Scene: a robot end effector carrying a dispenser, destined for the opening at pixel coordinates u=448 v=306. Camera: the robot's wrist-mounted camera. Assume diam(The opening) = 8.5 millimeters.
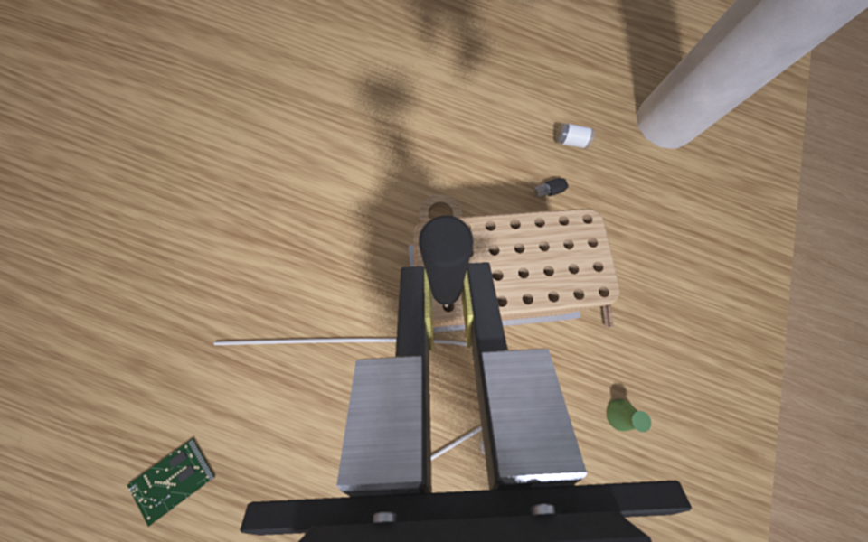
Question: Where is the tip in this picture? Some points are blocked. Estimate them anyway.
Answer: (446, 305)
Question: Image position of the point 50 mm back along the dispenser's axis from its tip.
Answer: (446, 289)
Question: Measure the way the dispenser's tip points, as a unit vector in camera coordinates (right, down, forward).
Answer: [0.03, 0.23, 0.97]
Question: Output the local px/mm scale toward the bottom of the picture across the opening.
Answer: 1.4
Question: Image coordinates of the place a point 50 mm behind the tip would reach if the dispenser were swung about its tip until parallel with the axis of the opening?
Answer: (457, 289)
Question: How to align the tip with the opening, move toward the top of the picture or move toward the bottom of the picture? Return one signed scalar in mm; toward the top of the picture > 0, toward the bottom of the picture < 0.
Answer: +4.6
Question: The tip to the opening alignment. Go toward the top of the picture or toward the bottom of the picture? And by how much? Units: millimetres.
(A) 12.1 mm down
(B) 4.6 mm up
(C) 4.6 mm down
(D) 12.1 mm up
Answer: B
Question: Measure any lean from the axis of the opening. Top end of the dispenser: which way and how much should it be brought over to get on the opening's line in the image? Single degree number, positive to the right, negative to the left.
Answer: 5°
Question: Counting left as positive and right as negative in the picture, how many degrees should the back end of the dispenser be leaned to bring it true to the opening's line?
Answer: -5°
